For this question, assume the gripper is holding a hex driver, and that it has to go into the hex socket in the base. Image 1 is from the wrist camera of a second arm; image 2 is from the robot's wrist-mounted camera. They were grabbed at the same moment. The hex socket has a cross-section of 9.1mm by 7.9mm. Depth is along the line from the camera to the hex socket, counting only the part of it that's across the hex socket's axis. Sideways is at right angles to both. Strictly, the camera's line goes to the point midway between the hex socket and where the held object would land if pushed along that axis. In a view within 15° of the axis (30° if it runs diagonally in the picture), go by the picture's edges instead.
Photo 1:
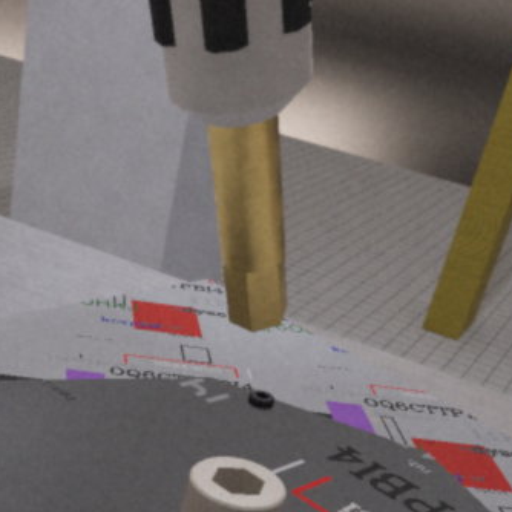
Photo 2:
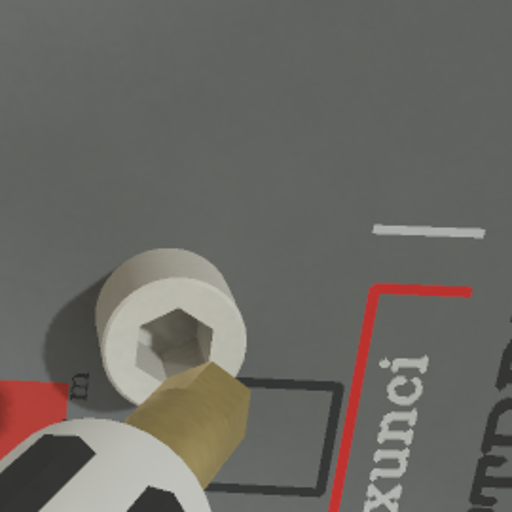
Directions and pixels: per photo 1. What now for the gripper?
Swing the hex driver's back end 15° to the right and 15° away from the viewer, pivoting on its tip. Shift the hex driver 3.1 mm to the right and 2.2 mm toward the viewer. Then slide it straight in.
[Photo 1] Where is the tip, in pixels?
[258, 317]
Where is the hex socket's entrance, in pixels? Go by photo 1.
[238, 481]
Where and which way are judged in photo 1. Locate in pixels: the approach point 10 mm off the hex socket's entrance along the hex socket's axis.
[252, 425]
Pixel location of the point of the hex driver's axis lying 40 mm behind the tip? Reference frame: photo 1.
[234, 22]
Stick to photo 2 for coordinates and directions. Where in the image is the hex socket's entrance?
[173, 347]
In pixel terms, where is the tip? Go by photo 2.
[207, 405]
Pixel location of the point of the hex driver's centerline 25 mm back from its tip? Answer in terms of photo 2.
[130, 493]
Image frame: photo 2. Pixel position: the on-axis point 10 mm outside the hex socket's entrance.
[184, 381]
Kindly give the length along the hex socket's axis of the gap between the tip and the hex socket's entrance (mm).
25.9 mm
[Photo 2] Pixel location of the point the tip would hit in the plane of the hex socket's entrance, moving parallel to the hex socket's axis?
[177, 314]
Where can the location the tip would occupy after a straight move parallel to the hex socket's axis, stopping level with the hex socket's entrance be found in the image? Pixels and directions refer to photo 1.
[221, 469]
